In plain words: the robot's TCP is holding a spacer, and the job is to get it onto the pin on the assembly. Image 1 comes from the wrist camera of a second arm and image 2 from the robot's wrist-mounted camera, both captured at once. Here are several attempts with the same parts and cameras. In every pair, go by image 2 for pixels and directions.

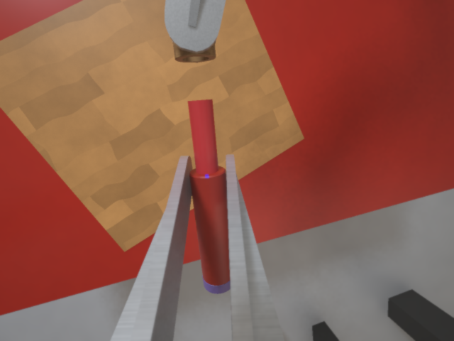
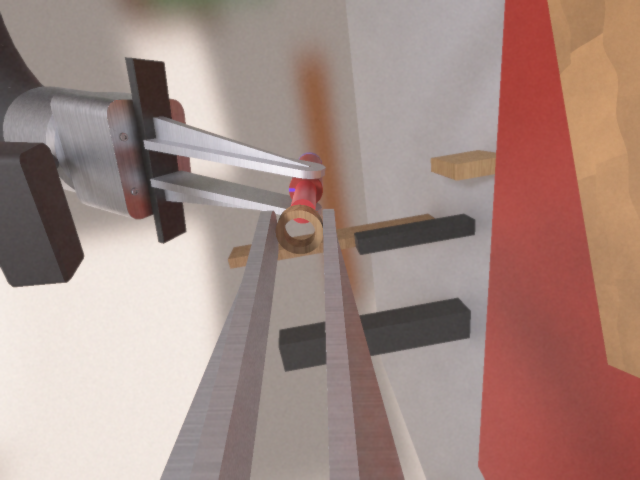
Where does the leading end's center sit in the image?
[300, 226]

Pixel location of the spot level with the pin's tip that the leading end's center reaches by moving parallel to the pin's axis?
[302, 211]

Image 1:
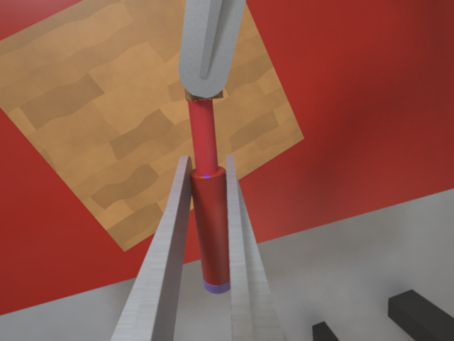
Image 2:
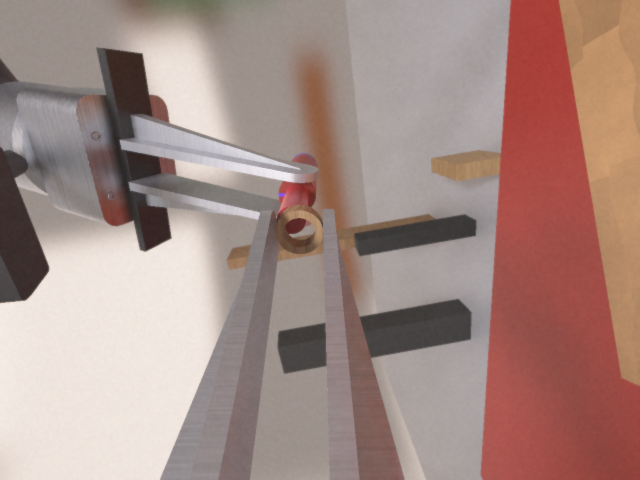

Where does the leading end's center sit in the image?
[300, 226]

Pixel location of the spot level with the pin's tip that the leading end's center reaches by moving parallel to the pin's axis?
[300, 225]

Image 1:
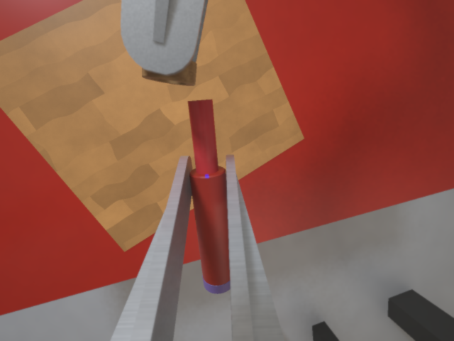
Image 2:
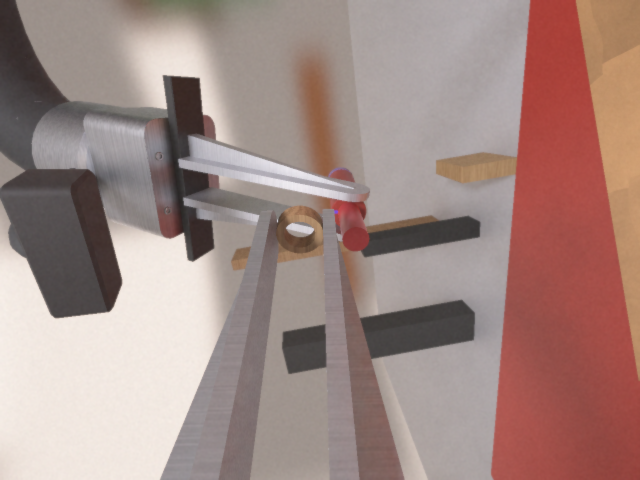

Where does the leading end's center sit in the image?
[300, 224]

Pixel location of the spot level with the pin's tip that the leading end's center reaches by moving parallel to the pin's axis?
[301, 218]

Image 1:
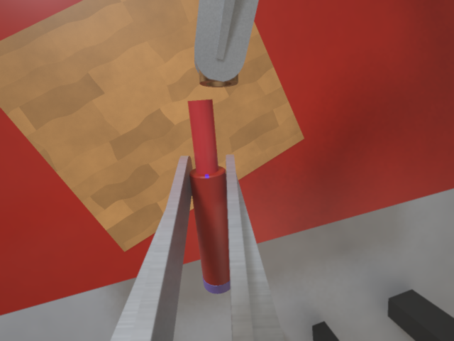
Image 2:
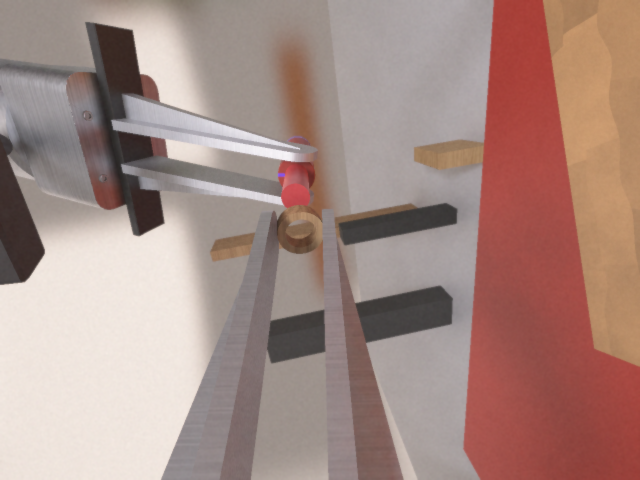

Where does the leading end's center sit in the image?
[299, 225]

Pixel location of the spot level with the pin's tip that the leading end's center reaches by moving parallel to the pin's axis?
[299, 219]

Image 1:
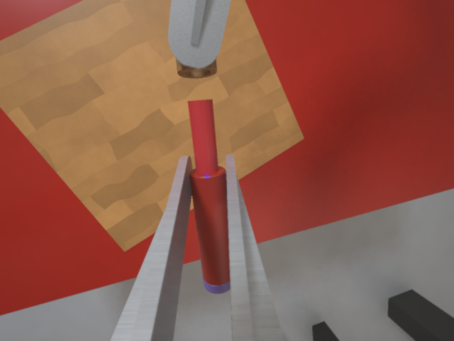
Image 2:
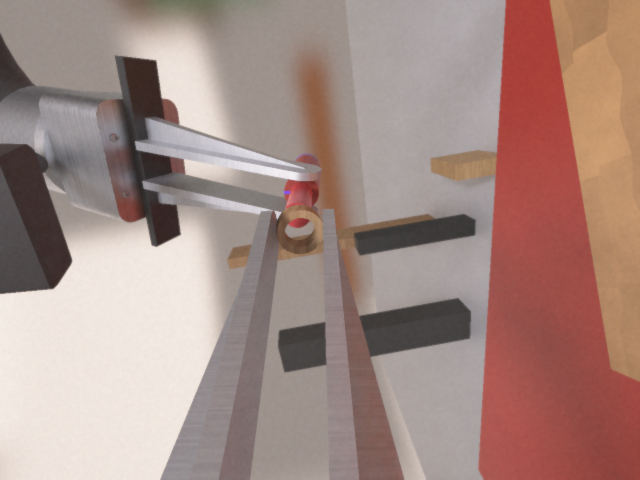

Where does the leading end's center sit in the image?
[299, 226]

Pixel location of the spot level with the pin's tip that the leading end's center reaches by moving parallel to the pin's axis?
[300, 215]

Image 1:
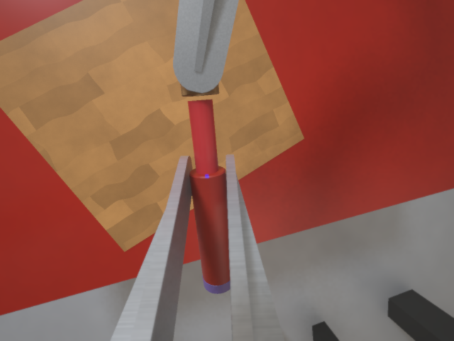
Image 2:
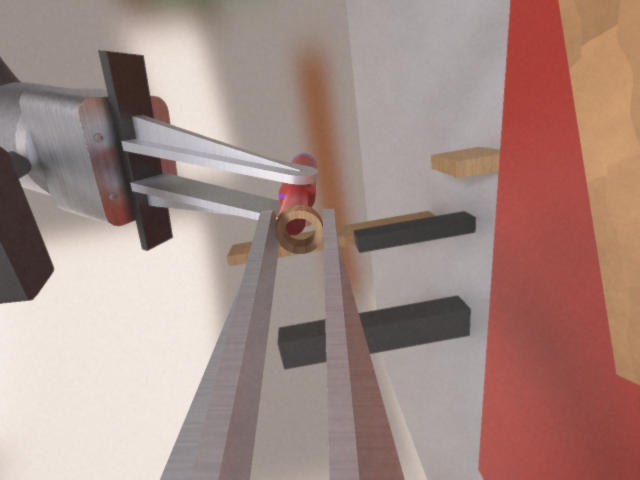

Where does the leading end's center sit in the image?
[300, 225]

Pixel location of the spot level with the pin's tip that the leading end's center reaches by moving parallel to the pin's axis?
[300, 223]
